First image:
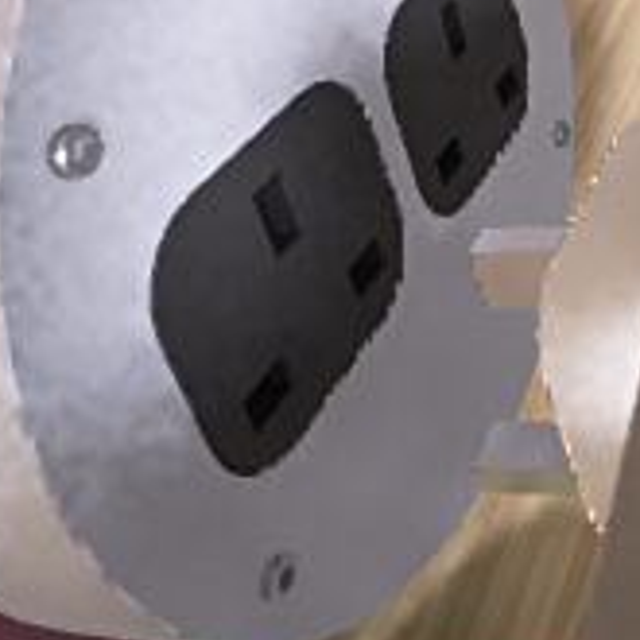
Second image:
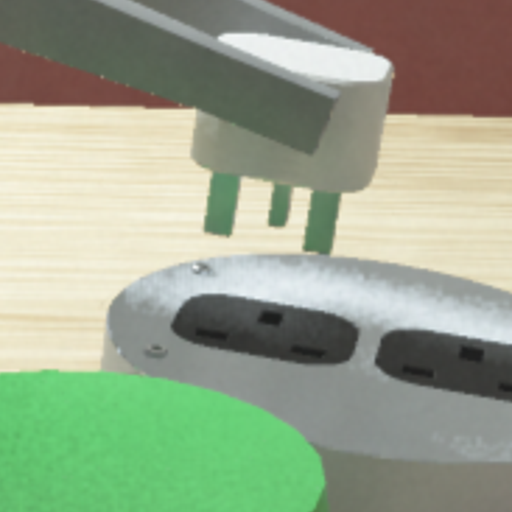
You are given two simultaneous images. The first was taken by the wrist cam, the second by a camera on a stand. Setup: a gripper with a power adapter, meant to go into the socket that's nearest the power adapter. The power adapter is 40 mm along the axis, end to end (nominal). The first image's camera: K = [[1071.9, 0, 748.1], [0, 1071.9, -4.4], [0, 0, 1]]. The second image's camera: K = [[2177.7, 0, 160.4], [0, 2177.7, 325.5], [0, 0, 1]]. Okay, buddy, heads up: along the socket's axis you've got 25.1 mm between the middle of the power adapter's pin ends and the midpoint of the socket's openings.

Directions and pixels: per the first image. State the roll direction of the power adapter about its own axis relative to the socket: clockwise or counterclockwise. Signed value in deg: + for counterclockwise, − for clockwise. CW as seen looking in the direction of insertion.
0
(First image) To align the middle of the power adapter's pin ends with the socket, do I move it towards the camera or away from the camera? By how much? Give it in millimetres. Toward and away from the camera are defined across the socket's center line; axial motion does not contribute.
Towards, 3.5 mm
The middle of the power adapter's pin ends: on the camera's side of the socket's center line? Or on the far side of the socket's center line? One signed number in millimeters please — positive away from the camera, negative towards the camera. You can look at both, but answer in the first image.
3.5
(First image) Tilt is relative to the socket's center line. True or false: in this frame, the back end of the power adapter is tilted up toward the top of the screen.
True
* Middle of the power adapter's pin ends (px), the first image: (500, 319)
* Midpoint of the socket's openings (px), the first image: (299, 265)
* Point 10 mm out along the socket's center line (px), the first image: (373, 268)
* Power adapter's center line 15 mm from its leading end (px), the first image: (621, 318)
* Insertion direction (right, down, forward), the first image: [-0.97, 0.03, 0.24]
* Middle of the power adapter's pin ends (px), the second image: (273, 231)
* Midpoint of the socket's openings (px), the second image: (266, 328)
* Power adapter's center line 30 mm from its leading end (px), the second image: (294, 100)
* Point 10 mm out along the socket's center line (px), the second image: (272, 287)
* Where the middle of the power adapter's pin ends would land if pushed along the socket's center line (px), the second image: (258, 336)
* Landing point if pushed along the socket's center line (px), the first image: (311, 311)
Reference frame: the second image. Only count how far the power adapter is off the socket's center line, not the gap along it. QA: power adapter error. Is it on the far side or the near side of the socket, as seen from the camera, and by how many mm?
Near side, 6.1 mm
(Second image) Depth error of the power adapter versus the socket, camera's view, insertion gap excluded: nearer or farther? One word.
nearer
